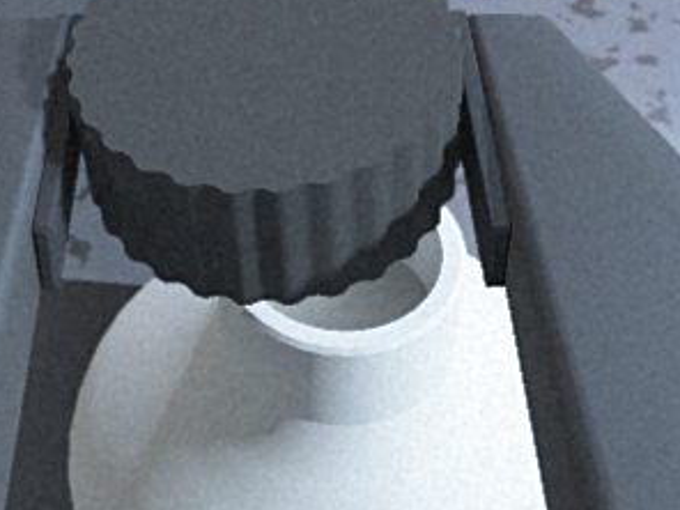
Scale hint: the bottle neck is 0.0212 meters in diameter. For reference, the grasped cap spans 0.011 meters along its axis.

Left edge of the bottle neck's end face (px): (221, 242)
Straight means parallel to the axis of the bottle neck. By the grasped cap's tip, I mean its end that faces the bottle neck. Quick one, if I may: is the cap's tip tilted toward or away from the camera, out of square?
Away
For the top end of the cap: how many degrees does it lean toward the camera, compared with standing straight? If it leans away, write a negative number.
+2°
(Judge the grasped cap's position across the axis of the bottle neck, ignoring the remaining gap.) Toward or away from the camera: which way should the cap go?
Away from the camera
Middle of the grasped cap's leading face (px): (272, 149)
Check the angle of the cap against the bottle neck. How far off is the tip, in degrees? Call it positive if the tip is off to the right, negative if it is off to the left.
+3°
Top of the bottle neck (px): (340, 246)
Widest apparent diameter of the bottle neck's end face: 240 px
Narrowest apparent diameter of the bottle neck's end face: 187 px
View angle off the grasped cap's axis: 43°
